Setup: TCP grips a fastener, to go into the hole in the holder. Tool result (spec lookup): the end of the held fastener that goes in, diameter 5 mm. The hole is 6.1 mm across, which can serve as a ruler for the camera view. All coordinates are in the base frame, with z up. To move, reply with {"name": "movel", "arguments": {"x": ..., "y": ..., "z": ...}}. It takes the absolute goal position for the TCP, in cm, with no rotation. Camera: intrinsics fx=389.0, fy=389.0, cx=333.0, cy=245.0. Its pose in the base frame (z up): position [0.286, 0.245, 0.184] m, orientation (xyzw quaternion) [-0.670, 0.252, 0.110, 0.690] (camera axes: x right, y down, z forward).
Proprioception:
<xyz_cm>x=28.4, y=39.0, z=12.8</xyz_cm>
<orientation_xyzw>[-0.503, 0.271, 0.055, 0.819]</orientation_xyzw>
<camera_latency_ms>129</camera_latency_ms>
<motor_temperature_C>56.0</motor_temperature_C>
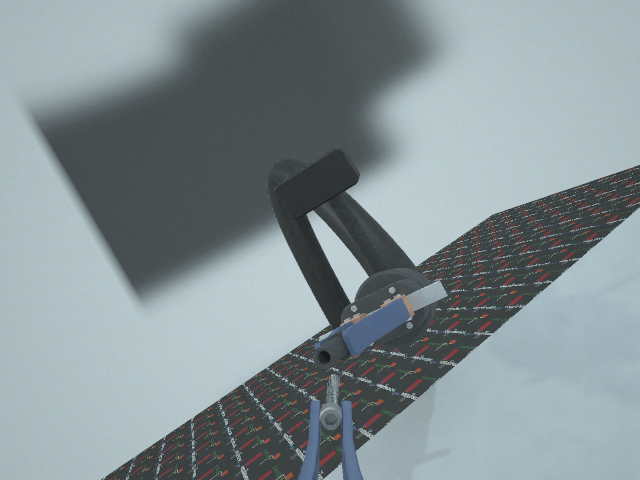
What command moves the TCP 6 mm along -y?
{"name": "movel", "arguments": {"x": 28.4, "y": 38.4, "z": 12.8}}

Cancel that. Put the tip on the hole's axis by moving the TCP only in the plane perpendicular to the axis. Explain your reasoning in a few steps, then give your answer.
Now at x=28.4, y=39.0, z=12.8
Move by x=-0.4, y=0.4, z=0.9
x: 28.4 - 0.4 = 28.0
y: 39.0 + 0.4 = 39.4
z: 12.8 + 0.9 = 13.7
So: {"name": "movel", "arguments": {"x": 28.0, "y": 39.4, "z": 13.7}}
